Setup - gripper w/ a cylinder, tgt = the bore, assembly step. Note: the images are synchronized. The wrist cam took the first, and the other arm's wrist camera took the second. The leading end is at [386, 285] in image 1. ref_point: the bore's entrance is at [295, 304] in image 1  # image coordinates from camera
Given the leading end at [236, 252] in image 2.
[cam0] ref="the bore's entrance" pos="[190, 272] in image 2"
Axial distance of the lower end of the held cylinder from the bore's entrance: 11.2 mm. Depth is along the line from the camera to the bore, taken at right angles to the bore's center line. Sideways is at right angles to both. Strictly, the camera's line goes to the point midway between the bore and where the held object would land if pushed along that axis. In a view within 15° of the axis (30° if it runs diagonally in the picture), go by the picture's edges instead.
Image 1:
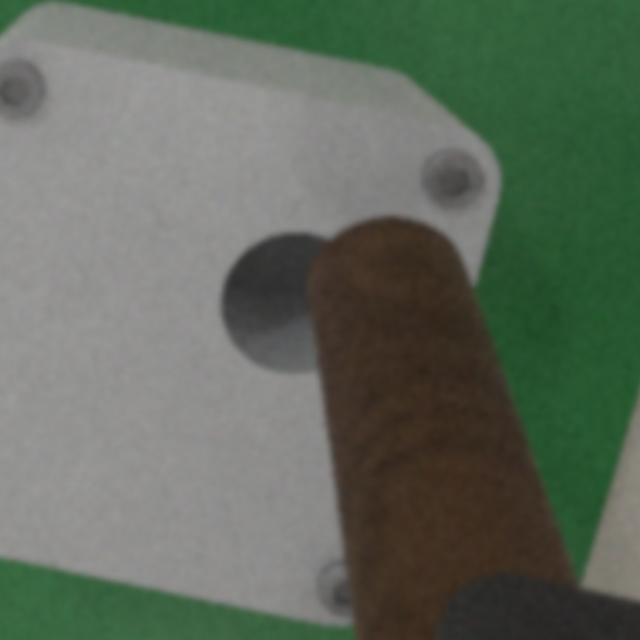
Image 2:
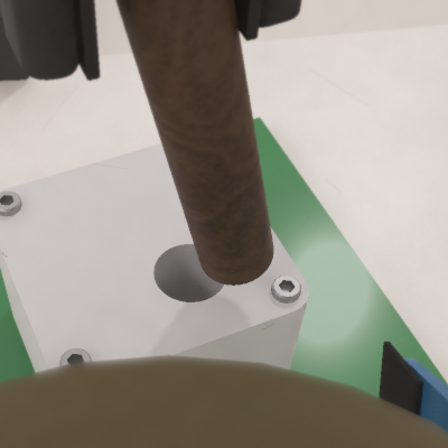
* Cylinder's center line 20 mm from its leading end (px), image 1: [416, 406]
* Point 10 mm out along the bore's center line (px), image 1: [304, 335]
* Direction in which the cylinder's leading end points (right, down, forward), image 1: [0.07, -0.42, 0.90]
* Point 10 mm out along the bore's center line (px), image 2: [191, 243]
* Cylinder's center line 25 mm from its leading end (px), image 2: [219, 181]
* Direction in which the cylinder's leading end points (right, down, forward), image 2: [0.18, 0.44, 0.88]
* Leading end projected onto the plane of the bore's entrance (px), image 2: [232, 284]
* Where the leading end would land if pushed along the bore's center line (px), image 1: [370, 253]
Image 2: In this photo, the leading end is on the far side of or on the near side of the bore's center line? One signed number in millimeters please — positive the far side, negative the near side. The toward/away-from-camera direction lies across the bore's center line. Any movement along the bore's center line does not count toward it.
-2.3
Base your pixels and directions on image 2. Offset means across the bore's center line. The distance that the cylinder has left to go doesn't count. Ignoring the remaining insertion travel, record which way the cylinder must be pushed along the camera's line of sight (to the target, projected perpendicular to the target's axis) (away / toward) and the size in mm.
Away, 2.3 mm
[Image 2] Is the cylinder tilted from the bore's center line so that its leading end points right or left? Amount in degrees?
11 degrees right
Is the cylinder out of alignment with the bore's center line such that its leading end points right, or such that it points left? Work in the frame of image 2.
Right
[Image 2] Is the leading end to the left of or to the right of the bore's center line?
Right
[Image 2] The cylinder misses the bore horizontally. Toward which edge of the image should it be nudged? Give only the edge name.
left
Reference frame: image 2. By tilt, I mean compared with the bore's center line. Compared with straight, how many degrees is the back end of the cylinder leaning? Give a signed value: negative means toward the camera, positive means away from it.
-8°
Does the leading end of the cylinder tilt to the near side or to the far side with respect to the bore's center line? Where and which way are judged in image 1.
Near side
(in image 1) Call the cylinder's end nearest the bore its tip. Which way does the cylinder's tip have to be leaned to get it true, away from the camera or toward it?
Away
